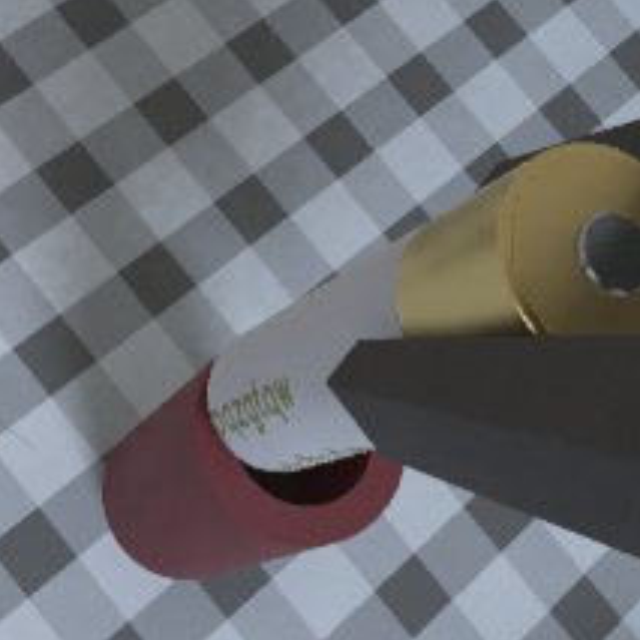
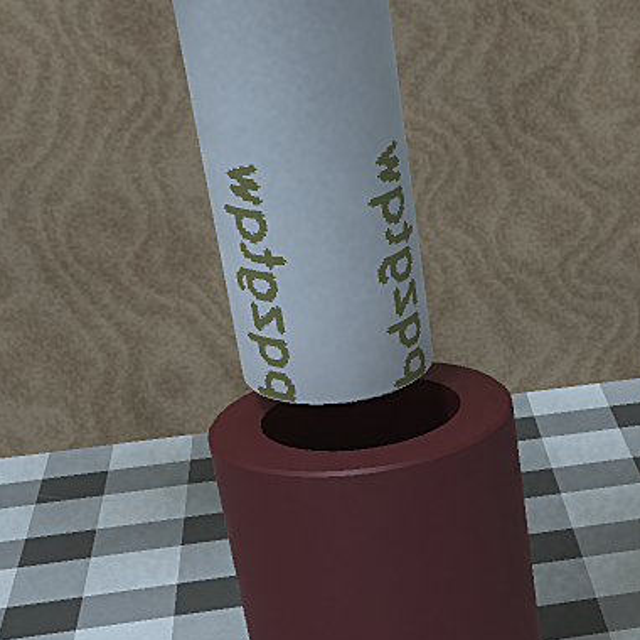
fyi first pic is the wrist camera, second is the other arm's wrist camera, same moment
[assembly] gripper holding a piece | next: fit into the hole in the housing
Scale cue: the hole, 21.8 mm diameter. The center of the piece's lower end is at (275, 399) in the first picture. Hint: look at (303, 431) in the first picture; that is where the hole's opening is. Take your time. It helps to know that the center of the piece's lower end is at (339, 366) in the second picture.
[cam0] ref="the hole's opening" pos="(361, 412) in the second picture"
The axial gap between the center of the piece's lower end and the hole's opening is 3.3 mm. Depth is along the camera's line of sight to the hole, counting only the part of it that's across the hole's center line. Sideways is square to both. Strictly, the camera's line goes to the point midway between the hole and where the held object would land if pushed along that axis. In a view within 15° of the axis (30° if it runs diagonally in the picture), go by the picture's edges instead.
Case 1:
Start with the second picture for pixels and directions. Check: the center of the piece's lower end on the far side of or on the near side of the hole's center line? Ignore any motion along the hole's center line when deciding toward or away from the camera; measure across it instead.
Far side

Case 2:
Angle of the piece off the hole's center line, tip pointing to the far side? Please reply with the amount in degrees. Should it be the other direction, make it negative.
4

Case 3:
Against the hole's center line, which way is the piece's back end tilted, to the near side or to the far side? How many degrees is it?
4° to the near side
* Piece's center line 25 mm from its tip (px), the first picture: (357, 364)
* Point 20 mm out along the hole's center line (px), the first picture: (360, 401)
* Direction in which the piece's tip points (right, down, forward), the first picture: [-0.28, 0.21, 0.94]
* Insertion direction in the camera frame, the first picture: [-0.22, 0.26, 0.94]
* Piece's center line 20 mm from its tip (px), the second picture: (312, 193)
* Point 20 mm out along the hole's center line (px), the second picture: (332, 233)
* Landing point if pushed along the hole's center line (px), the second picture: (344, 394)
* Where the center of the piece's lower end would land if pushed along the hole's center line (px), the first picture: (267, 404)

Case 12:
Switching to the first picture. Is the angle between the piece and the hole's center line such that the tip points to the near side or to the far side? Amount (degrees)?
1° to the near side
